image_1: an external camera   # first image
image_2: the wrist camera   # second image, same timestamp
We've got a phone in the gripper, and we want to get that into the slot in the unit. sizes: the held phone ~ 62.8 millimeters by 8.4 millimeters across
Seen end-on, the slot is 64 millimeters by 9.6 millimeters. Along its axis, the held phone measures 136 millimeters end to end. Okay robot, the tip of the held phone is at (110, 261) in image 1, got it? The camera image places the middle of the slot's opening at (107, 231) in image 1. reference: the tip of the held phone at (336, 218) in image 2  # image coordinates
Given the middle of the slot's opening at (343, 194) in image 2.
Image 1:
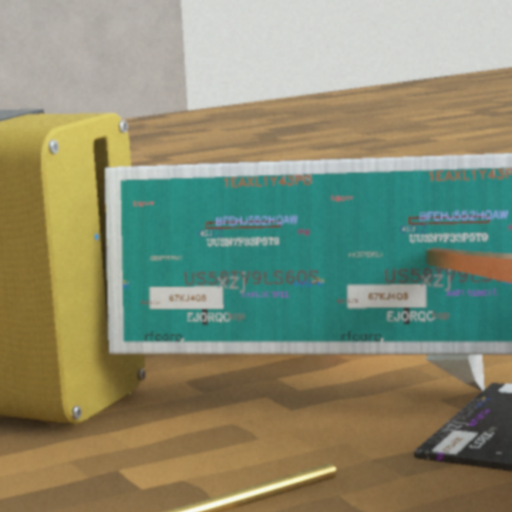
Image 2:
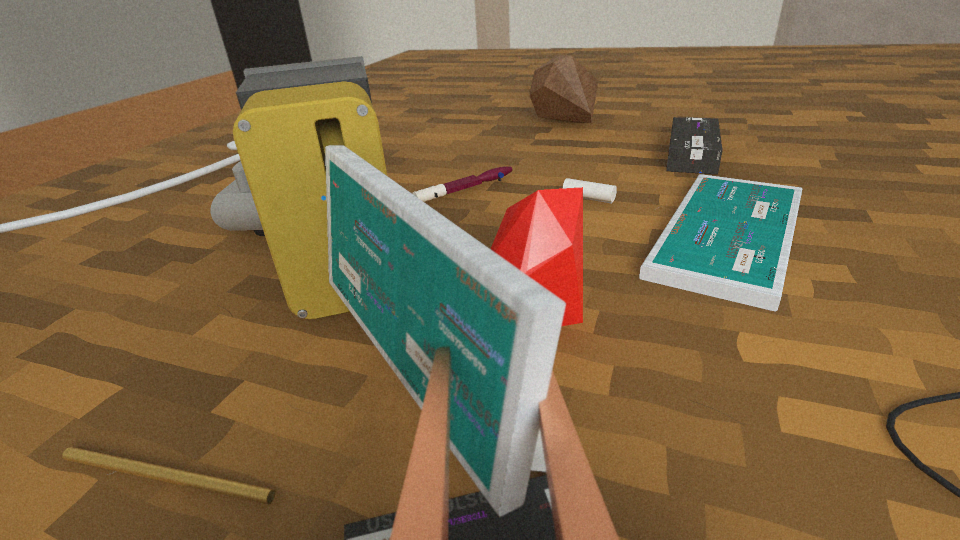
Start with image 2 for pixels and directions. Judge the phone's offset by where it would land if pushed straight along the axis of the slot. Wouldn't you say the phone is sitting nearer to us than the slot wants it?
No

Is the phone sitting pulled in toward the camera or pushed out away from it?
Pushed out away from the camera, 10 mm.
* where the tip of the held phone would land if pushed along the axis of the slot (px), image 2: (336, 215)
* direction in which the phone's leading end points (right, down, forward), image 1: [-0.96, 0.00, 0.27]
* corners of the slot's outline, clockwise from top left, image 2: (313, 121), (338, 117), (367, 257), (346, 261)
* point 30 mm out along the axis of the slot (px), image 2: (346, 223)
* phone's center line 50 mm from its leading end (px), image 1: (257, 258)

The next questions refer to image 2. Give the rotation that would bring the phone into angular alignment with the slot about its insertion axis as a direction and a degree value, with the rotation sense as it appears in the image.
anticlockwise 11.3 deg

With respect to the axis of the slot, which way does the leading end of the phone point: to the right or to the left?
left

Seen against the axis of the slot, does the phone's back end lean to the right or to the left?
right
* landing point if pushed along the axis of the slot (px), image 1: (103, 260)
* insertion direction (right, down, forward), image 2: [-0.27, -0.49, 0.83]
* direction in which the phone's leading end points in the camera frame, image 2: [-0.54, -0.42, 0.73]

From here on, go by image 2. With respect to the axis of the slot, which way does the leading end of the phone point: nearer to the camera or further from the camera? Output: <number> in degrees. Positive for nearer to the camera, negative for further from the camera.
-1.5
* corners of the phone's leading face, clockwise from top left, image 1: (105, 167), (111, 168), (114, 352), (109, 354)
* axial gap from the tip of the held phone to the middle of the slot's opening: 3 mm

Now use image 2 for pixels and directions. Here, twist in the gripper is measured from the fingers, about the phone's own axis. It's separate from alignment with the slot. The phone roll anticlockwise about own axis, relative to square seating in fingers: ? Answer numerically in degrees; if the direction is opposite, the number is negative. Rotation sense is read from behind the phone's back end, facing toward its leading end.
-11.4

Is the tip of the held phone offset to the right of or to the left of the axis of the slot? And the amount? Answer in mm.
left, 3 mm
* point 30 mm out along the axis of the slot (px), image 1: (186, 234)

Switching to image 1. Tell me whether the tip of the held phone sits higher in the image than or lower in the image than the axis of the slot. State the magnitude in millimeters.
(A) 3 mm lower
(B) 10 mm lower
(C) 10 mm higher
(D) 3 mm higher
B
